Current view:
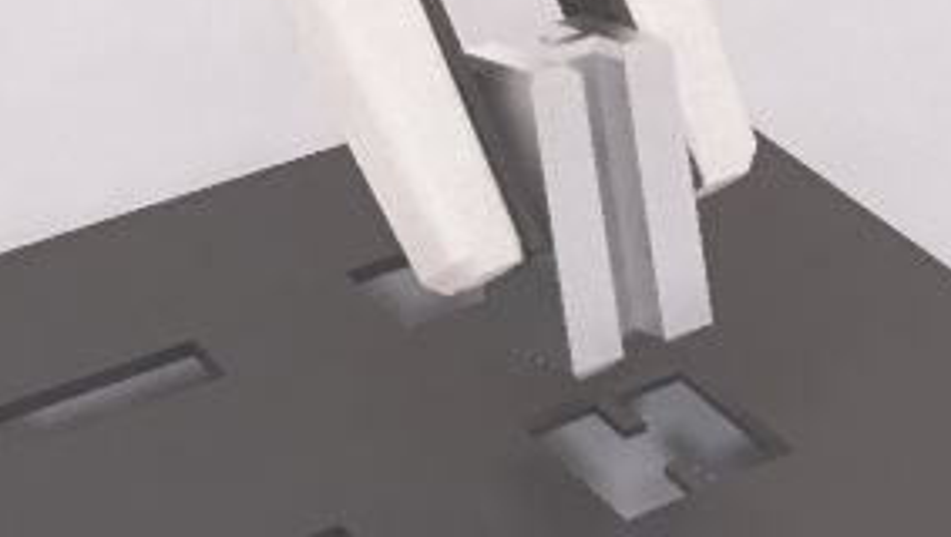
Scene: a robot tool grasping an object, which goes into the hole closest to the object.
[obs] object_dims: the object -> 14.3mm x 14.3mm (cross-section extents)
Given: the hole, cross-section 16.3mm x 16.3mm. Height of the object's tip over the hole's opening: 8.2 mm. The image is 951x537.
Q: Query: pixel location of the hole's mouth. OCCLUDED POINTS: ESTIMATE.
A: [655, 435]
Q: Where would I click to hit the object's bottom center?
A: [602, 340]
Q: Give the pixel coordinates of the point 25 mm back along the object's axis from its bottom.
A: [561, 71]
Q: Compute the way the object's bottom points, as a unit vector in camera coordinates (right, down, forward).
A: [0.13, 0.97, 0.19]
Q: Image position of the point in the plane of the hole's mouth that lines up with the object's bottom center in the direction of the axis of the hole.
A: [603, 418]
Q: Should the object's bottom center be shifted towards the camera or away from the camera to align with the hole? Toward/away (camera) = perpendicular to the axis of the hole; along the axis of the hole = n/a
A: towards
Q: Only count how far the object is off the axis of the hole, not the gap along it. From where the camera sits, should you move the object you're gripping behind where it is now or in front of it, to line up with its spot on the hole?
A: In front
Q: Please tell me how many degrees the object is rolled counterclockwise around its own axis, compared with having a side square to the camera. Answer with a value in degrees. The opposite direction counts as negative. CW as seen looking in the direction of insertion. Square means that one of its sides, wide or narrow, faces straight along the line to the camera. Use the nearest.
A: +29.1
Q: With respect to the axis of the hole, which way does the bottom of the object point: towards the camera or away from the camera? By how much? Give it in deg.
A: towards, 12.4 degrees
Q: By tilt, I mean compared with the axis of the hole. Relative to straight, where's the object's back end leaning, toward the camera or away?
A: It's leaning away from the camera.
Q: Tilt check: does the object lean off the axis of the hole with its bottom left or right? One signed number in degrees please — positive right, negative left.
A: +7.6
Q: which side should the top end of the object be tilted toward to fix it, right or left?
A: right
